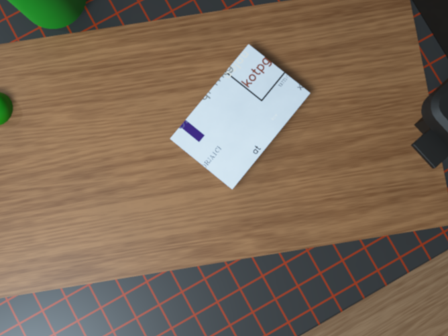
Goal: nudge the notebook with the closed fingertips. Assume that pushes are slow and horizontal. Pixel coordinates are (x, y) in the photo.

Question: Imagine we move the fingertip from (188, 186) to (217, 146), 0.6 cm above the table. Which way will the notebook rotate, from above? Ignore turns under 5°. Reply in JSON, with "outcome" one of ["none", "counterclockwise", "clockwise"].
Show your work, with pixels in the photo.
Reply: In the photo, it goes mostly up.
The center of mass is at (240, 116).
The push's line passes through the center of mass.
Pushing up, through the center of mass, slides it with almost no turn.
Answer: {"outcome": "none"}
